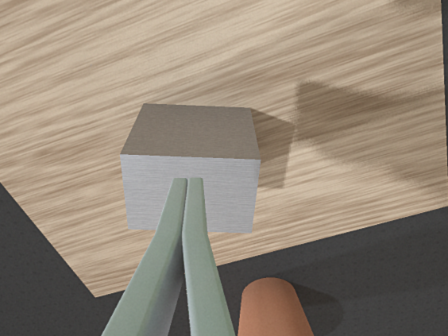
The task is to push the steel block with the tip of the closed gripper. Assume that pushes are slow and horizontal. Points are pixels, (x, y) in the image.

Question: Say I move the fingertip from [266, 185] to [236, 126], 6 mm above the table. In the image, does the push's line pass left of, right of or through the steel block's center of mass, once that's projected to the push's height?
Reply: Right of it

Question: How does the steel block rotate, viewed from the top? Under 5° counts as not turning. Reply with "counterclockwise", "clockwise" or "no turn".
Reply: counterclockwise
